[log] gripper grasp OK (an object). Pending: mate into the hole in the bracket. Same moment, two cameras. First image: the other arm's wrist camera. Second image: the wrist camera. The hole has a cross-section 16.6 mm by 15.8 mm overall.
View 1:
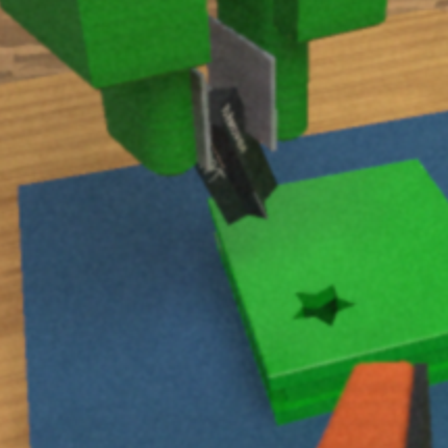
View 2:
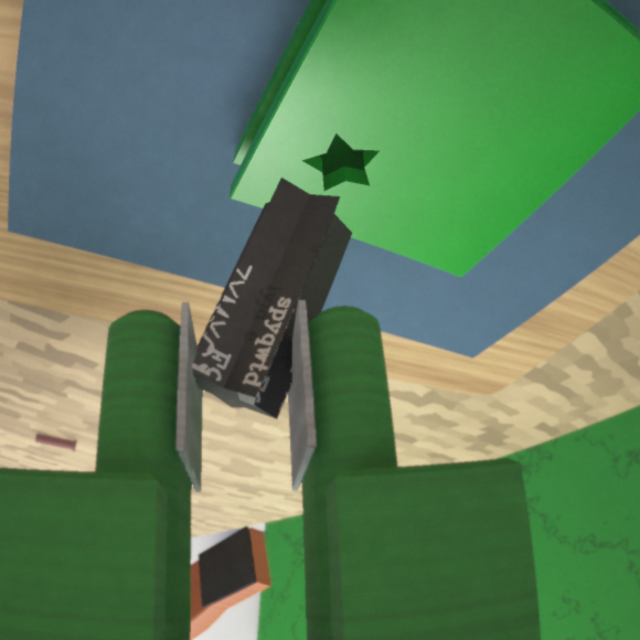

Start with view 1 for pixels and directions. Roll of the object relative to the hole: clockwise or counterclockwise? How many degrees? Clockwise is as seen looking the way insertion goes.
Counterclockwise, 21°
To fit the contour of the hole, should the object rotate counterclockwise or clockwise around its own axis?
Clockwise
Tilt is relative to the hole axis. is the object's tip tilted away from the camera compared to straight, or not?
yes
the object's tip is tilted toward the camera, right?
no
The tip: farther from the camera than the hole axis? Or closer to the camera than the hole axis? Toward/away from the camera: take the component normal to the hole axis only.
Farther
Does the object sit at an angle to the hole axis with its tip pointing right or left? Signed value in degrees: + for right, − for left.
+10
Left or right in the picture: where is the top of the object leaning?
Left
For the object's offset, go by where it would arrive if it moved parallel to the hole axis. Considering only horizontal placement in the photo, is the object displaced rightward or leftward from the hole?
It's displaced leftward.
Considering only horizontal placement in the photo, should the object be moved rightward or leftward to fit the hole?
It should be moved rightward.
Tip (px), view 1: (247, 199)
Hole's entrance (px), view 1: (321, 305)
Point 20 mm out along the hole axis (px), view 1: (316, 239)
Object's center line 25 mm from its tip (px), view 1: (210, 128)
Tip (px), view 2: (309, 209)
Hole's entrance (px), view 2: (342, 164)
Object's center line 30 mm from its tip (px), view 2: (232, 382)
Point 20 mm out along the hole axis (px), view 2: (347, 235)
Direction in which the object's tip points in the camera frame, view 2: [0.40, -0.87, 0.28]
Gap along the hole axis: 0.0276 m
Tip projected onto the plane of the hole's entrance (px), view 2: (306, 108)
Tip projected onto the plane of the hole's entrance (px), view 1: (261, 292)
